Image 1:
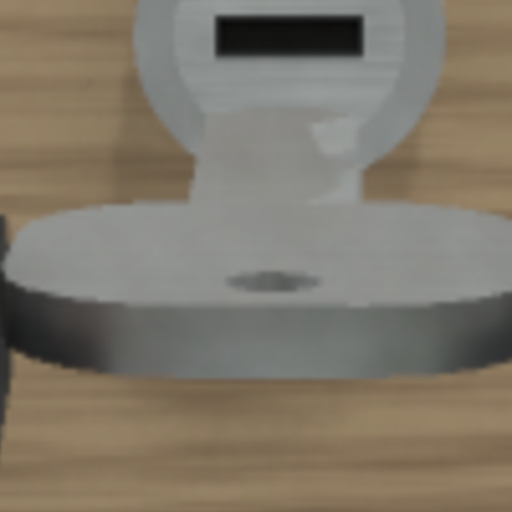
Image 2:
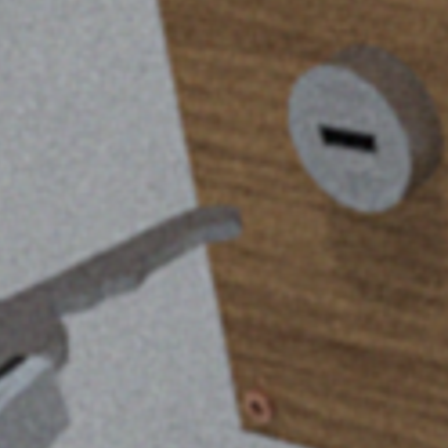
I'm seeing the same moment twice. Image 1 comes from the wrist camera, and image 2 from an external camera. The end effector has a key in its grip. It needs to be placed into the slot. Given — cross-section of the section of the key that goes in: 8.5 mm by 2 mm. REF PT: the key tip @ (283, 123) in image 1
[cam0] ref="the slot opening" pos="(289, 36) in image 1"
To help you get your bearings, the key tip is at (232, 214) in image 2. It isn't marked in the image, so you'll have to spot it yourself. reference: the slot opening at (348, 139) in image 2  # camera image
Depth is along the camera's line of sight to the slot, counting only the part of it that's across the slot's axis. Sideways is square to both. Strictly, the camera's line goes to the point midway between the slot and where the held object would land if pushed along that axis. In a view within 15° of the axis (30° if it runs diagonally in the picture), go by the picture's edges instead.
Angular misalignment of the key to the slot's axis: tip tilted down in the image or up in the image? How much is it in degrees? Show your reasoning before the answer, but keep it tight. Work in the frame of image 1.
Tip at (283, 123)
50 mm back along its center line: (272, 313)
If it were straight, that would be at (279, 437)
The difference has a component of 121.5 px up in the image
At about 22.57 px/mm, that's 121.5 / 22.57 = 5.4 mm
Its rear end leans asin(5.4 / 50) = 6° that way, so its tip points down in the image
So: 6 degrees down
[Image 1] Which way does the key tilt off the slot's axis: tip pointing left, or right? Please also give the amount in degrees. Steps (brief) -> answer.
Tip at (283, 123)
50 mm back along its center line: (272, 313)
If it were straight, that would be at (279, 437)
The difference has a component of 7.7 px left
At about 23.9 px/mm, that's 7.7 / 23.9 = 0.3 mm
Its rear end leans asin(0.3 / 50) = 0° that way
So: 0 degrees
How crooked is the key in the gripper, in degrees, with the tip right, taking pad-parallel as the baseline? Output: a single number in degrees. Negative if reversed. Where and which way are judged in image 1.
1
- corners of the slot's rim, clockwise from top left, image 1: (214, 16), (363, 14), (364, 57), (215, 58)
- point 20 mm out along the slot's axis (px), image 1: (288, 120)
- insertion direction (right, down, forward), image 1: [0.01, -0.26, 0.96]
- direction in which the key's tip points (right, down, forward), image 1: [0.01, -0.16, 0.99]
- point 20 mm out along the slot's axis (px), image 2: (238, 212)
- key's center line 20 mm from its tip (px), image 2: (108, 276)
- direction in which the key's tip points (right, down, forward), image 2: [0.56, -0.20, 0.81]
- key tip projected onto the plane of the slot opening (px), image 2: (346, 138)
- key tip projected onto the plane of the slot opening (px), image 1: (284, 36)
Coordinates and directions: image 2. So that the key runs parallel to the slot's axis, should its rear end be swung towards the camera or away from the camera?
away
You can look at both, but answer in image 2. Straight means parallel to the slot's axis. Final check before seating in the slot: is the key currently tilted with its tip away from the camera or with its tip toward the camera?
It is tilted with its tip 3° away from the camera.
